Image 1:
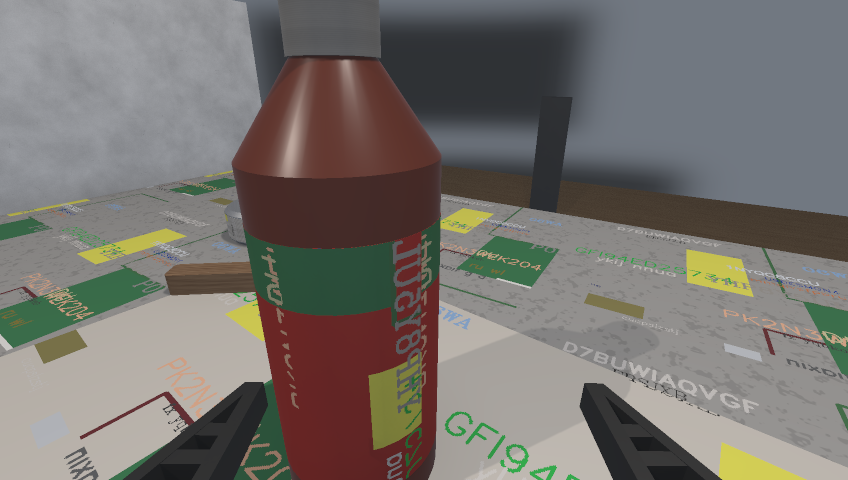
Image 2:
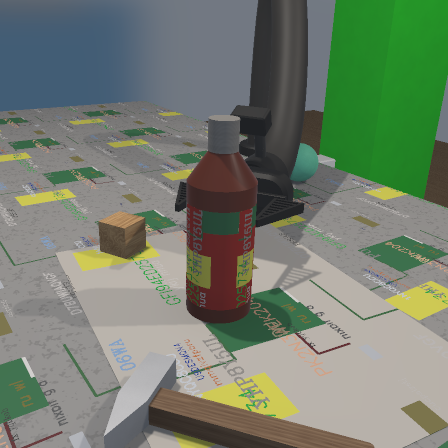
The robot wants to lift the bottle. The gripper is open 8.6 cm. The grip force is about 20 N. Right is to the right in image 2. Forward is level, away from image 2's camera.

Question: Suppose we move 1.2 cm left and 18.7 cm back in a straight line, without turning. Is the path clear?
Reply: No
